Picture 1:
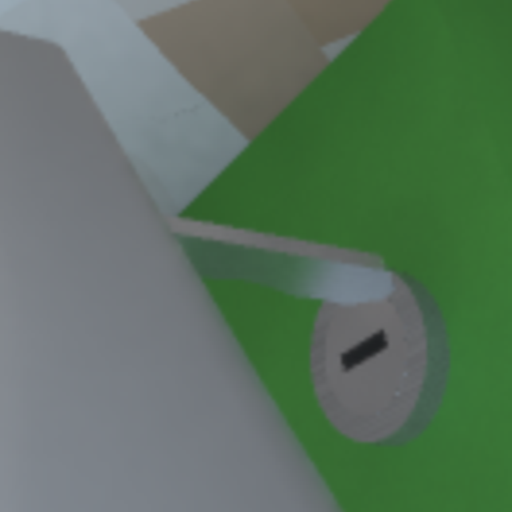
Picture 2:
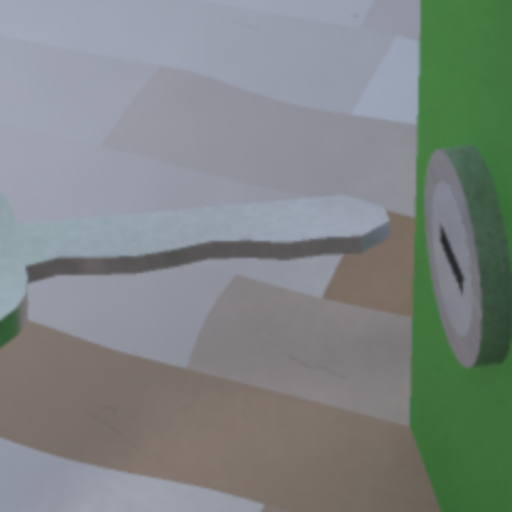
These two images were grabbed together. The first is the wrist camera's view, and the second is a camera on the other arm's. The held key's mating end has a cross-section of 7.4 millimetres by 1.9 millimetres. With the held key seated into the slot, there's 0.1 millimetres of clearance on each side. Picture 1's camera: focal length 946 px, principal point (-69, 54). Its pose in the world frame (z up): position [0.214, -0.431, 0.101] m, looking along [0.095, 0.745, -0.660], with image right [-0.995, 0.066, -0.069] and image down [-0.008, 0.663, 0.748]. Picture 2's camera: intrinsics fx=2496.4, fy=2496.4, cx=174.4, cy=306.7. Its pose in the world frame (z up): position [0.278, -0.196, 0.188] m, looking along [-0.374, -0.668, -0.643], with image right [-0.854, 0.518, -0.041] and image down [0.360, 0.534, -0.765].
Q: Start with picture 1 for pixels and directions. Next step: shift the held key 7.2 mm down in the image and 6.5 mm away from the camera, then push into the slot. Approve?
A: No. Tilt the held key's back end 3 deg up in the image, pivoting on its tip. Twist it 5 deg clockwise, as seen from its back end. Then make that move, and push it straight in.
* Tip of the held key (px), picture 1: (385, 286)
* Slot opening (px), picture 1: (363, 351)
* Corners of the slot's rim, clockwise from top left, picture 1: (340, 355), (384, 328), (388, 346), (344, 373)
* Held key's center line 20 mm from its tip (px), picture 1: (216, 256)
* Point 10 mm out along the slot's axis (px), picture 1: (283, 333)
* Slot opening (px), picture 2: (452, 258)
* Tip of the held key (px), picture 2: (386, 222)
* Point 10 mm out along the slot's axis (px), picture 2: (337, 275)
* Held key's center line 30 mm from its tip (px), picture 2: (50, 253)
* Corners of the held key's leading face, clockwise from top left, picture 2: (383, 207), (389, 220), (388, 238), (382, 224)
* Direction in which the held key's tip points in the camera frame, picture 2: [0.99, -0.09, 0.14]
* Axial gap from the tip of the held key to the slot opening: 3.5 mm
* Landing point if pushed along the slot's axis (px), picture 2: (424, 217)
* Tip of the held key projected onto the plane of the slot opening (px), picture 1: (414, 293)
